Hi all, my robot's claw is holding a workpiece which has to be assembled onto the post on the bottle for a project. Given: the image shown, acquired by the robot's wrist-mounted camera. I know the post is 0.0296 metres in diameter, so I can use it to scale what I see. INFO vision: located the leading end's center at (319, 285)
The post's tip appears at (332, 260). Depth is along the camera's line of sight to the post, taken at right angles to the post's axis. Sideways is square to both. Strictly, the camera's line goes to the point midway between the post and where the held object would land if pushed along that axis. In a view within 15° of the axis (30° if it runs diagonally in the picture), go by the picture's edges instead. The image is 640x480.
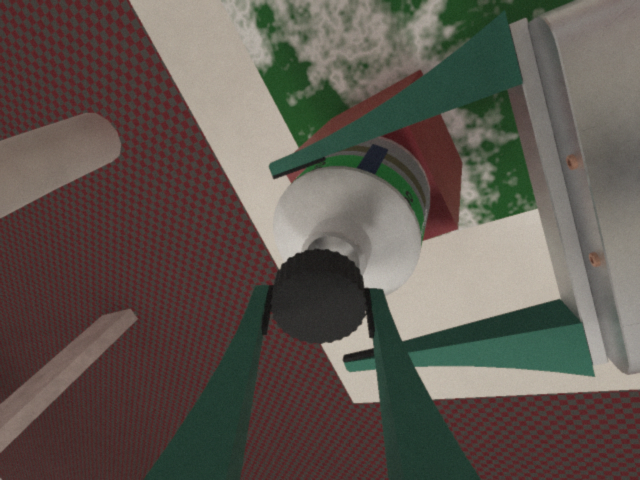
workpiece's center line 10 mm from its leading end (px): (318, 302)
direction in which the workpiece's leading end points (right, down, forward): [0.01, -0.52, 0.85]
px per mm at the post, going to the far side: 1.8
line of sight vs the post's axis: 37.3°
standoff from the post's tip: 19.3 mm
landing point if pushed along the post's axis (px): (332, 259)
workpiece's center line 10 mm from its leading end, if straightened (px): (310, 301)
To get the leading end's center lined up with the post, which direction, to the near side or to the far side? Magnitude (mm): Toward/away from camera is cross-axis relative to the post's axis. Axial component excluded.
far side, 0.4 mm
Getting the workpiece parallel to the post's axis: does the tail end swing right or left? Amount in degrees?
left, 16.1°
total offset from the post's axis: 0.4 mm
